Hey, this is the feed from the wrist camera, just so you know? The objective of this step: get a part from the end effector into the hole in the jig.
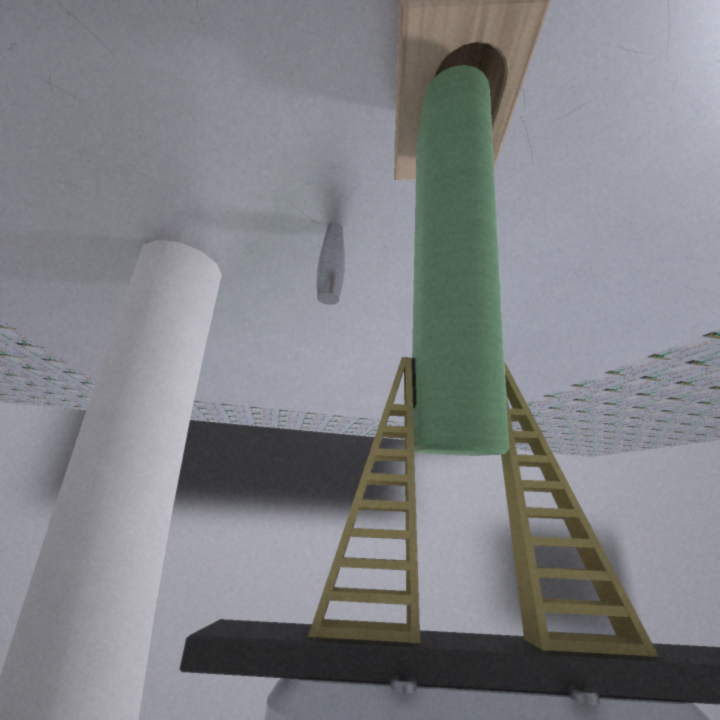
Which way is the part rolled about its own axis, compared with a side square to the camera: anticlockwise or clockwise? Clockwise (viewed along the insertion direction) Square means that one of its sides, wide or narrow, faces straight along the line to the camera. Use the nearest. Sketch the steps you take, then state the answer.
Across its tip, its midline runs from (423, 120) to (476, 122)
Square to the camera, that would run from (422, 125) to (477, 116)
So it's rolled about 13° clockwise
=> Clockwise

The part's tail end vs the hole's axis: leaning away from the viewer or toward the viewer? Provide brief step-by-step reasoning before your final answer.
If it were straight, the part would be seen about 35° from end-on
It's seen about 41° from end-on
Its tail end leans 41 - 35 = 6° away from the viewer, so its tip points toward the viewer
=> Away

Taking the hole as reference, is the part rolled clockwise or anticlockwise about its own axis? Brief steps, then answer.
Across its tip, its midline runs from (423, 120) to (476, 122)
Matched to the hole, that would run from (422, 121) to (476, 120)
So it's rolled about 2° clockwise
=> Clockwise
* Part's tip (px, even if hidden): (449, 121)
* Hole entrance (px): (462, 112)
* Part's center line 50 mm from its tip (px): (451, 233)
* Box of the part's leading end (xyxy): [419, 67, 485, 162]
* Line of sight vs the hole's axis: 34 deg
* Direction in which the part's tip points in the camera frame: [0.06, -0.96, 0.27]
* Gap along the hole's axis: 4.6 mm
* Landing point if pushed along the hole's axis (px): (449, 113)
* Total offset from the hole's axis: 5.1 mm
